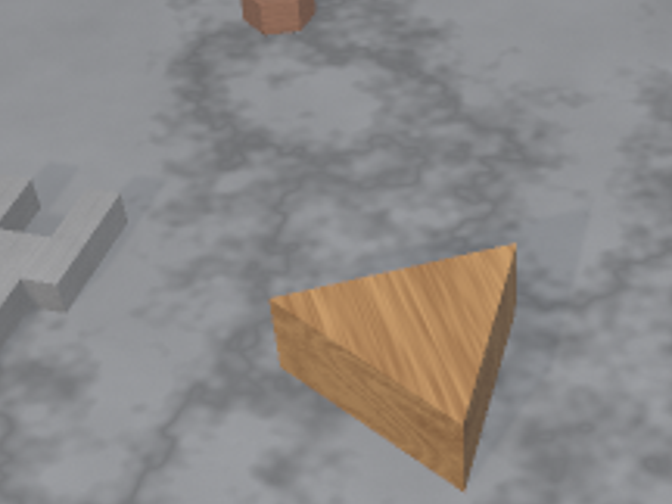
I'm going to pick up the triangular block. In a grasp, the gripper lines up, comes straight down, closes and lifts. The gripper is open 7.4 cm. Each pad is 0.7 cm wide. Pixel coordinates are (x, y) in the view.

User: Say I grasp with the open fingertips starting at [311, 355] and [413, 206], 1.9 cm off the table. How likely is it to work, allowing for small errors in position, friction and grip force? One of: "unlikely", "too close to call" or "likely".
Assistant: too close to call
